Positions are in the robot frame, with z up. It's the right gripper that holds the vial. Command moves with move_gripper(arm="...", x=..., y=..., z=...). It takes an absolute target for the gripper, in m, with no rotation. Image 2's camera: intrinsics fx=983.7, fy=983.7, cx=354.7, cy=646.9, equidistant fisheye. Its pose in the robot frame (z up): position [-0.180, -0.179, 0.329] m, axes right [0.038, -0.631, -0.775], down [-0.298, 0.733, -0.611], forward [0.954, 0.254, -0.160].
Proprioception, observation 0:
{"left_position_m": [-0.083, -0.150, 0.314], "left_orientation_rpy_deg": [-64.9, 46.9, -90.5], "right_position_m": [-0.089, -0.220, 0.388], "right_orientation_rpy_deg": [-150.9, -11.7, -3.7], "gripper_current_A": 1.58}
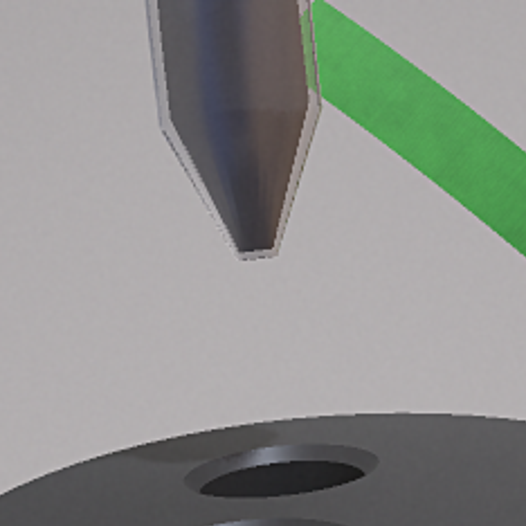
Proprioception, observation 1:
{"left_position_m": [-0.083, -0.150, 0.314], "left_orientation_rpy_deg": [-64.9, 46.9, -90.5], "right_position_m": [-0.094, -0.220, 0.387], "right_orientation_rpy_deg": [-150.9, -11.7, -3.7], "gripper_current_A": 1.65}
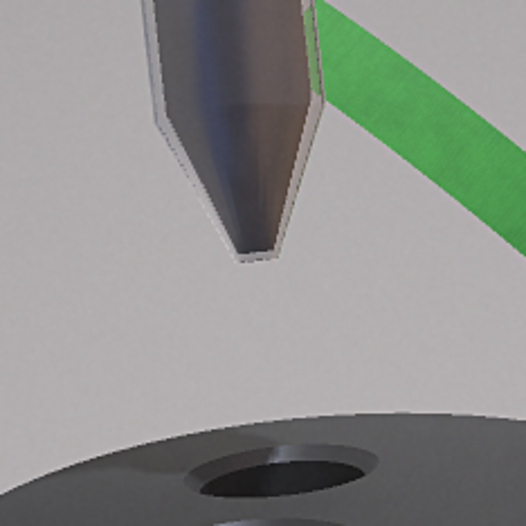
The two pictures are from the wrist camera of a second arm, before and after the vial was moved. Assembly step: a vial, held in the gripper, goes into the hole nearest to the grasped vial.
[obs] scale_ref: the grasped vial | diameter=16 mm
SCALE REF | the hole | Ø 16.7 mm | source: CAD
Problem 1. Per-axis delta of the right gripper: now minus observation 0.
[-0.005, 0.000, -0.001]
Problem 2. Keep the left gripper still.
move_gripper(arm="left", x=-0.083, y=-0.150, z=0.314)
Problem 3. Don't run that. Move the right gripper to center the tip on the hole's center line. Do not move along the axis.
move_gripper(arm="right", x=-0.094, y=-0.220, z=0.387)
